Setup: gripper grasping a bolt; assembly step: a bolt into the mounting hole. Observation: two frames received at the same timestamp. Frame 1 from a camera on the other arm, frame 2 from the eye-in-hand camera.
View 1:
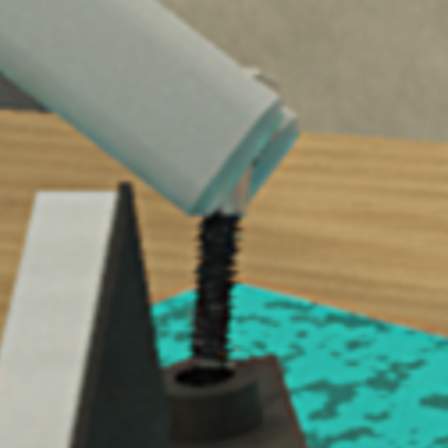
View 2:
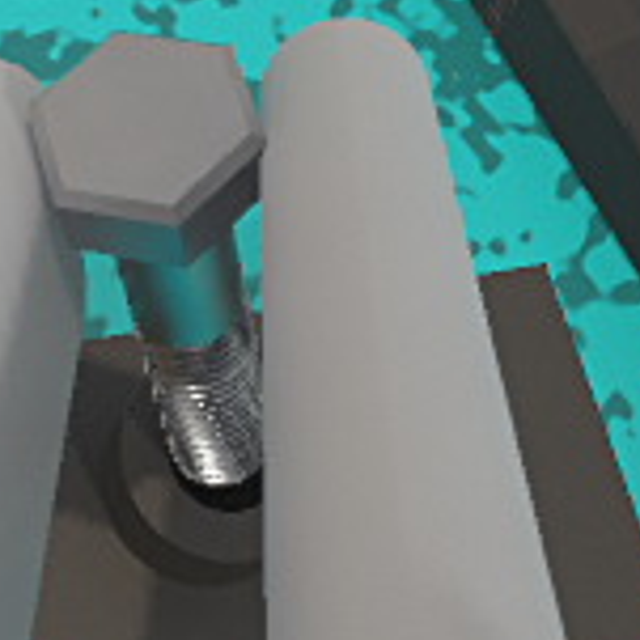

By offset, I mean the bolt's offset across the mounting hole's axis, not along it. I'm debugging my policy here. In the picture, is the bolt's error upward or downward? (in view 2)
Upward
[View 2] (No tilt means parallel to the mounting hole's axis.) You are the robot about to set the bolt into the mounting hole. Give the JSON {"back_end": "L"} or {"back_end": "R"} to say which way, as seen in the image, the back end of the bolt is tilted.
{"back_end": "L"}
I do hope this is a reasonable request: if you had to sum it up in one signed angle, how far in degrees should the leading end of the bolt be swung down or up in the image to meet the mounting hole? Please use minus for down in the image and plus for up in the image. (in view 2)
+6°
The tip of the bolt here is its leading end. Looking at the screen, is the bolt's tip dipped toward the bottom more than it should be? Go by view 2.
Yes
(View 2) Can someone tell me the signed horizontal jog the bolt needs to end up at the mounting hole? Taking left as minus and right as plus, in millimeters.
+0.7 mm
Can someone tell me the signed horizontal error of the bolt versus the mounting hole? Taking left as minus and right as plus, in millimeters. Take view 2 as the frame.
-0.7 mm
